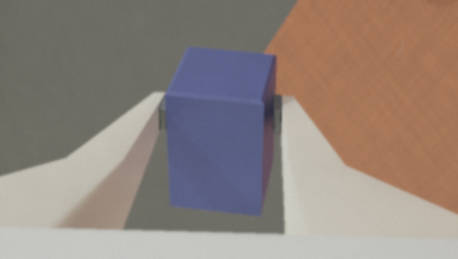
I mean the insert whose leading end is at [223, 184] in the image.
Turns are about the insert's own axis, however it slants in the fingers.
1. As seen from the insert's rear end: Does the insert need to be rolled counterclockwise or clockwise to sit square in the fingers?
counterclockwise
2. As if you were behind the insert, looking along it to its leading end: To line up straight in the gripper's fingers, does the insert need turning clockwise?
no
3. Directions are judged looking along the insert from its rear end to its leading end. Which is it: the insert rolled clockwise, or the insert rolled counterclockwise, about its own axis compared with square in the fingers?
clockwise
